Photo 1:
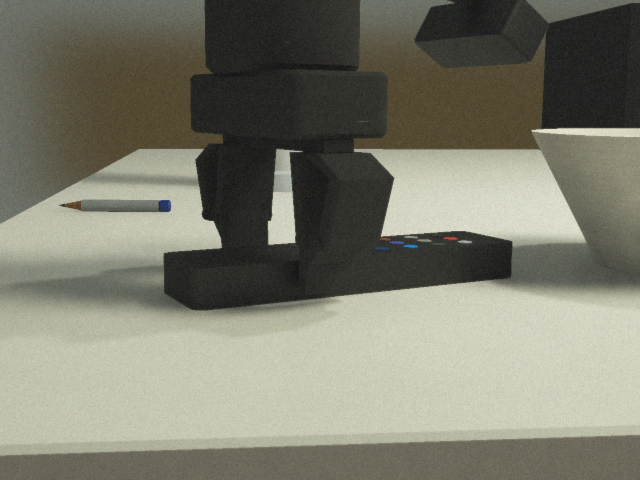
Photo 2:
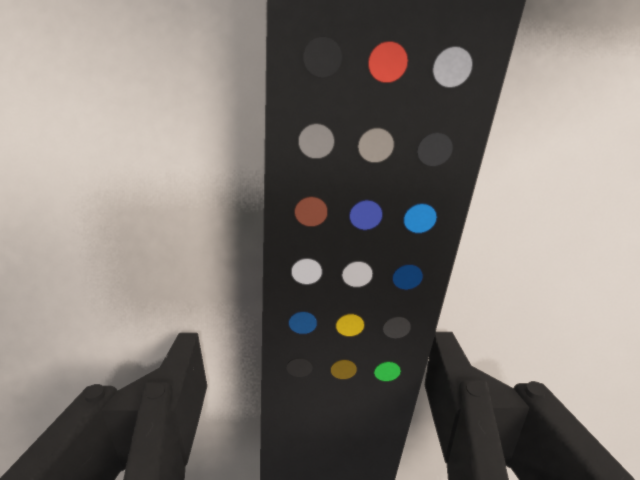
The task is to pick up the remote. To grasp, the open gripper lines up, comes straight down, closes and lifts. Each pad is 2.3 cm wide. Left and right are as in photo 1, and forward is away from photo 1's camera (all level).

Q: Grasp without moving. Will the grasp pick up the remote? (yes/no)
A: yes
